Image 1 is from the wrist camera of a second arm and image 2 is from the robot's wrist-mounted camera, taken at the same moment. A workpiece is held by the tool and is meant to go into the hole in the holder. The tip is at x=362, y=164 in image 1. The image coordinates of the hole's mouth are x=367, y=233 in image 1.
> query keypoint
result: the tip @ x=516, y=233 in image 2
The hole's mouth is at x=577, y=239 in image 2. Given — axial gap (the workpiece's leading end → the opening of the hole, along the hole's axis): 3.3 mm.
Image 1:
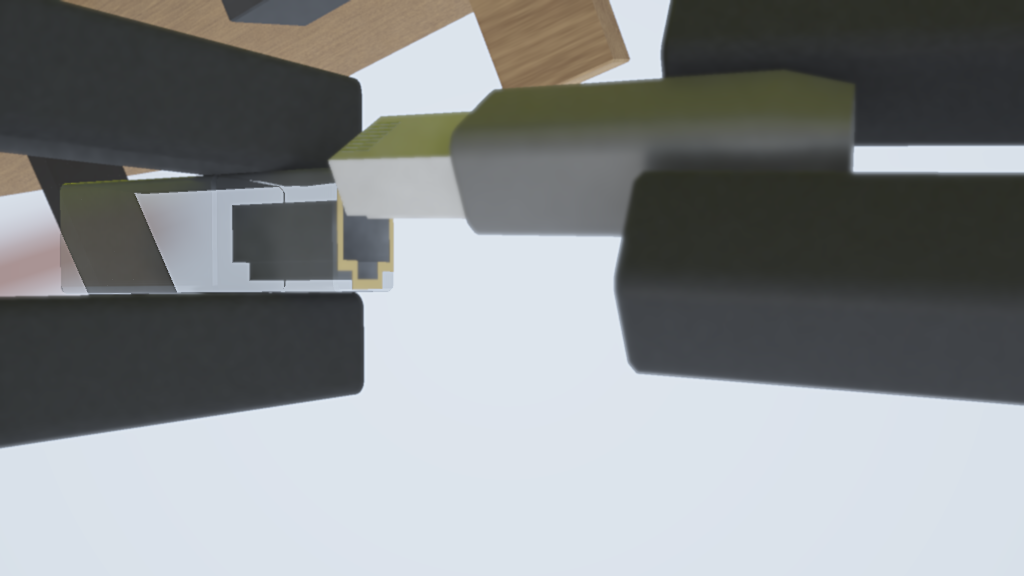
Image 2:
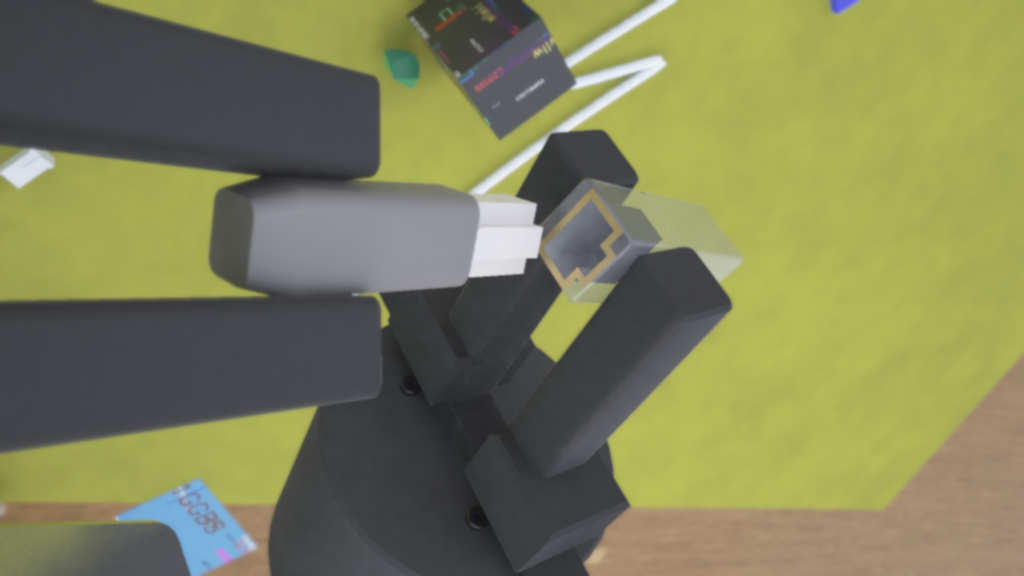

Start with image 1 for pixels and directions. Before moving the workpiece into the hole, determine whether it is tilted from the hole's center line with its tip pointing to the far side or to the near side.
far side
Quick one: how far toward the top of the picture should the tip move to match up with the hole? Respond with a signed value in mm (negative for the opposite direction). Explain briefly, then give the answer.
Tip at x=362, y=164, hole at x=367, y=233
Gap along the axis ≈ 3.3 mm
Pushed straight in, it lands at x=336, y=166
Its miss has a component of 68.2 px toward the top of the picture
Scale that way ≈ 8.56 px/mm
Offset = 68.2 / 8.56 = 8.0 mm
Final answer: -8.0
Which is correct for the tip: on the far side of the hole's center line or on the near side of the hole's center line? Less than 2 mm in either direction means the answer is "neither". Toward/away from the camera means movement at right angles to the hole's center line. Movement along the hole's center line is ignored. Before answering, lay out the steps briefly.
Image 1: tip at x=362, y=164, hole at x=367, y=233
Image 2: tip at x=516, y=233, hole at x=577, y=239
Let g be the gap along the axis, d the offset away from image 1's camera, and s the offset downward in image 1
s ≈ -8.0 mm
In image 1 it looks -0.2 mm out along the axis: 0.88 g + 0.47 d + 0.02 s = -0.2
In image 2 it looks 0.4 mm across the axis (down is positive): -0.82 d + 0.58 s = 0.4
Solving: g = 3.2 mm, d = -6.1 mm
Final answer: near side
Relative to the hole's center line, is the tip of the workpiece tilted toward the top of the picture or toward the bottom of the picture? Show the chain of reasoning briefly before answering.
Tip at x=362, y=164
50 mm back along its center line: x=843, y=151
If it were straight, that would be at x=842, y=135
The difference has a component of 18.4 px toward the bottom of the picture
At about 11.21 px/mm, that's 18.4 / 11.21 = 1.6 mm
Its back end leans asin(1.6 / 50) = 2° that way, so its tip points toward the top of the picture
Final answer: up
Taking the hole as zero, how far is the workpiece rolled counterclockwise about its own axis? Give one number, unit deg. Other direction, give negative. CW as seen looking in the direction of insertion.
+34
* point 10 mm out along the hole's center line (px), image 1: x=443, y=230
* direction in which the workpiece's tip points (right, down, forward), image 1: [-0.91, -0.04, 0.40]
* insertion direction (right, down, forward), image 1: [-0.95, 0.01, 0.31]
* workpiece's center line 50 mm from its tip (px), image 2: x=235, y=237
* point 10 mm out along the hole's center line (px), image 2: x=539, y=234
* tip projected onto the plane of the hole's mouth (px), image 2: x=528, y=235
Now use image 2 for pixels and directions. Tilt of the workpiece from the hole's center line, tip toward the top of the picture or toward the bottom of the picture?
up
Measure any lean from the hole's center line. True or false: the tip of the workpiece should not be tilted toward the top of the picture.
True
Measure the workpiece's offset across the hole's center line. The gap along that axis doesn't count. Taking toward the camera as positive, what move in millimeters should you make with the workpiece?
10.1 mm
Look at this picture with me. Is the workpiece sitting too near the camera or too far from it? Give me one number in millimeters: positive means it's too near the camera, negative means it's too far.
-10.1 mm
